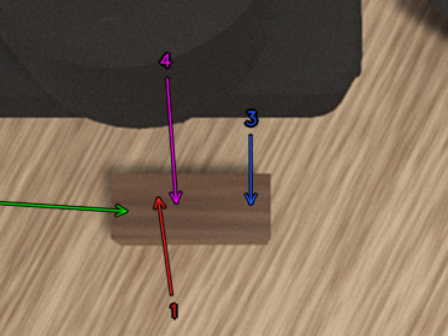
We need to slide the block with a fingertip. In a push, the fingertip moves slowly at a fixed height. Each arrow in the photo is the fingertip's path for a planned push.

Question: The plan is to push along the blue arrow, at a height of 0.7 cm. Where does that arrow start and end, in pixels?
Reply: From (250, 135) to (250, 203)

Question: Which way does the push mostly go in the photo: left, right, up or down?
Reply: down

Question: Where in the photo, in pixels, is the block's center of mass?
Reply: (192, 210)

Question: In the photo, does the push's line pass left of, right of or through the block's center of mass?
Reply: Right of it

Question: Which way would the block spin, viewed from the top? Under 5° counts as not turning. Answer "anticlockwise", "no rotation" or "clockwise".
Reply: clockwise
